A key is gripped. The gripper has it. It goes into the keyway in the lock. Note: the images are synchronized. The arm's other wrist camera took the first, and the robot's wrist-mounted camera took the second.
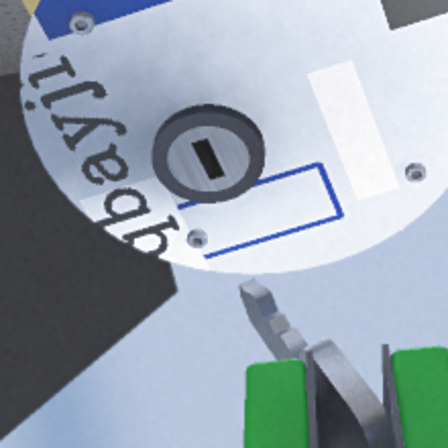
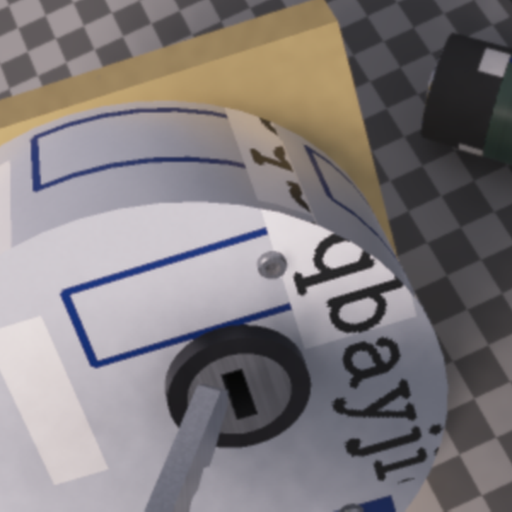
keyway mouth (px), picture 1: (208, 159)
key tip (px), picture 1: (247, 287)
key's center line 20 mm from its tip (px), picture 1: (303, 366)
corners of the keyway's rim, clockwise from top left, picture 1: (190, 142), (207, 137), (225, 175), (209, 180)
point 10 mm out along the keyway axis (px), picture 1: (204, 197)
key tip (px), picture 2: (216, 394)
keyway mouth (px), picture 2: (239, 394)
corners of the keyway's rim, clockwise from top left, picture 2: (220, 374), (242, 368), (258, 413), (236, 420)
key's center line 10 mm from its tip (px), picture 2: (190, 460)
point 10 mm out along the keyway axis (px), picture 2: (254, 450)
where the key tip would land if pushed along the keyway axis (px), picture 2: (196, 309)
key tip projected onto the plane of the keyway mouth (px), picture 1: (249, 223)
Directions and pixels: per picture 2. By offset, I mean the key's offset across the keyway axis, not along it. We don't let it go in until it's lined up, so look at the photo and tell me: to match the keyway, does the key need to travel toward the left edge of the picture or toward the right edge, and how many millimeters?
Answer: Toward the right edge, 3 mm
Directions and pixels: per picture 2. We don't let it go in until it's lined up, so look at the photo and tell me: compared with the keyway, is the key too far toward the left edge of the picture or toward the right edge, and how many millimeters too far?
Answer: Toward the left edge, 3 mm
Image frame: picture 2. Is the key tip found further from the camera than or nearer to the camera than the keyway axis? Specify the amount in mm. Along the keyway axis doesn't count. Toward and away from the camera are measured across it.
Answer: 16 mm nearer
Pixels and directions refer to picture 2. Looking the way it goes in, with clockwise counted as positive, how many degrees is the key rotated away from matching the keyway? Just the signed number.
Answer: +15
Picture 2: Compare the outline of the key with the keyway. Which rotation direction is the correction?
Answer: Counterclockwise
